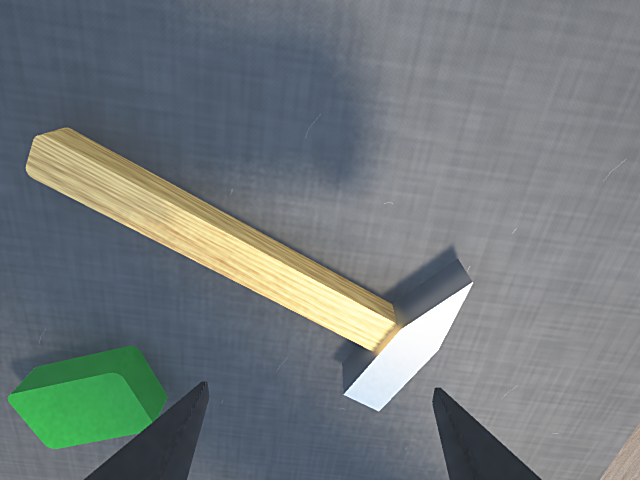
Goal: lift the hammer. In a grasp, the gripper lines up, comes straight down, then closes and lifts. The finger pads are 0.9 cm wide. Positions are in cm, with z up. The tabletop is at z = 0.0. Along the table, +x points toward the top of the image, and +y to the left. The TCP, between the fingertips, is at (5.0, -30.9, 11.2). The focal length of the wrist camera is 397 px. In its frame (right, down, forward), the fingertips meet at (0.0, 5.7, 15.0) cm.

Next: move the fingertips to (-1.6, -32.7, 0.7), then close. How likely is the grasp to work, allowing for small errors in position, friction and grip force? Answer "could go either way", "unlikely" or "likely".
unlikely

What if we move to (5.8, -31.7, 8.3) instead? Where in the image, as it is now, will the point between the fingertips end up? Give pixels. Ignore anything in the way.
(340, 327)

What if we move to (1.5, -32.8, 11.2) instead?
(365, 455)

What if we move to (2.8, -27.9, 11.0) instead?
(245, 427)

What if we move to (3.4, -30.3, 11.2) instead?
(305, 422)

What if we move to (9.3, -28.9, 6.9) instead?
(274, 241)

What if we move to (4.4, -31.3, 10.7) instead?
(330, 394)

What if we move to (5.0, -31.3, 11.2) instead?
(329, 392)
